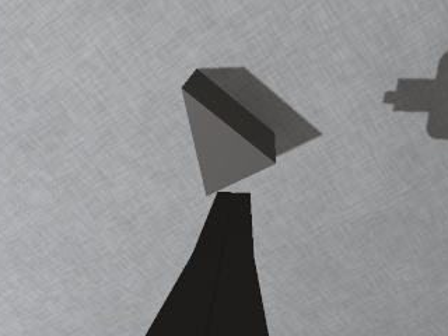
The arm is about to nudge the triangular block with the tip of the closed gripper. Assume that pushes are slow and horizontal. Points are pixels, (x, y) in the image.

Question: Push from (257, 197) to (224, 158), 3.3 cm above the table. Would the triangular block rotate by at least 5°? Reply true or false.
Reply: true
